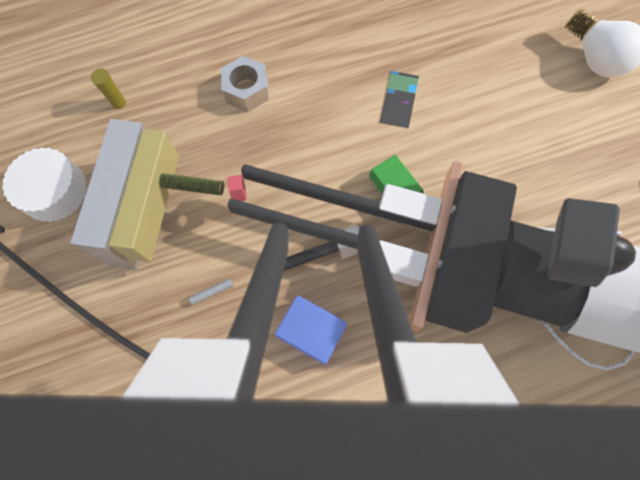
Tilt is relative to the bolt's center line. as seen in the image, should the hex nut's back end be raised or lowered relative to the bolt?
it should be lowered.
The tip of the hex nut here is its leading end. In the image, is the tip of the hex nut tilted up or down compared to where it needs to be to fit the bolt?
down
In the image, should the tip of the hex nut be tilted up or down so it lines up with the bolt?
up
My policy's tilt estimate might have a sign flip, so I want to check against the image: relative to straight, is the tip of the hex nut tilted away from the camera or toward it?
The tip is tilted toward the camera.
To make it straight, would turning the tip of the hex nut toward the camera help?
No
